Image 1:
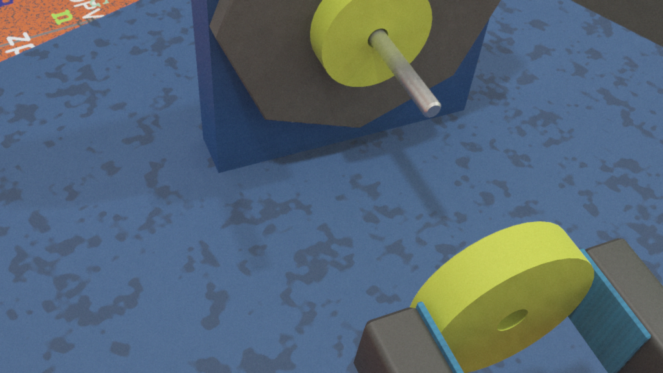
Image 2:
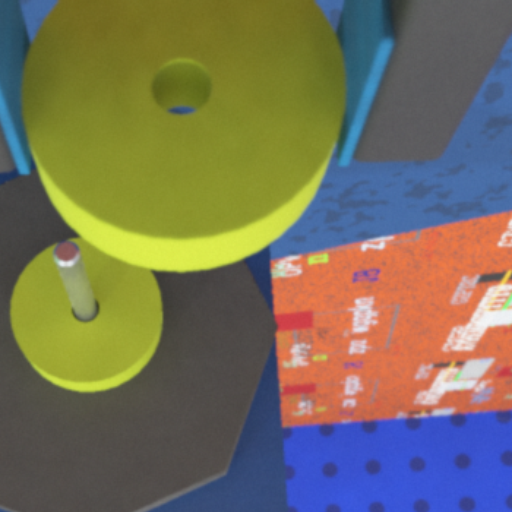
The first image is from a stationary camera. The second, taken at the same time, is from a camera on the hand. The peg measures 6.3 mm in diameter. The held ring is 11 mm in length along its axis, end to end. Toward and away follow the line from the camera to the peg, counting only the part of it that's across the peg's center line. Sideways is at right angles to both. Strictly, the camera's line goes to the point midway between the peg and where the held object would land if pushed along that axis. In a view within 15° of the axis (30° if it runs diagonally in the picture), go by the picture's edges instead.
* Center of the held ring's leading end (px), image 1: (487, 282)
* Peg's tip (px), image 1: (433, 111)
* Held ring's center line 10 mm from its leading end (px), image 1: (510, 316)
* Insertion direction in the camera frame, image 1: [-0.40, -0.70, 0.59]
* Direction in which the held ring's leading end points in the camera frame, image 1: [-0.40, -0.70, 0.59]
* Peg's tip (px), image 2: (66, 252)
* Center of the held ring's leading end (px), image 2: (181, 131)
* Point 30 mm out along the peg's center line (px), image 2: (45, 191)
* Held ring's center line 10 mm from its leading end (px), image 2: (181, 90)
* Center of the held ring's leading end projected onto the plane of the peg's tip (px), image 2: (180, 295)
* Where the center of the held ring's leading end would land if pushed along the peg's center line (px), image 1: (363, 100)
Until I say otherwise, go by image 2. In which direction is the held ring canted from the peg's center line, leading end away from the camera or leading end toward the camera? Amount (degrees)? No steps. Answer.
0°
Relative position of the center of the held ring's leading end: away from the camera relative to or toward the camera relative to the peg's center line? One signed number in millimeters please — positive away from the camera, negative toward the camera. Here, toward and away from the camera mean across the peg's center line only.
-15.3
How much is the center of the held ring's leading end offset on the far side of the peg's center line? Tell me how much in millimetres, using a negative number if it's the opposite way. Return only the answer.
-15.3
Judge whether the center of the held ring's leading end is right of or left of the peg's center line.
Right
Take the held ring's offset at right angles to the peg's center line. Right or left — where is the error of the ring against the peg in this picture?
Right
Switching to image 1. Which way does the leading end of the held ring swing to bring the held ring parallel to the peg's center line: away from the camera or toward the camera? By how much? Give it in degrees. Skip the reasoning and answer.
0°
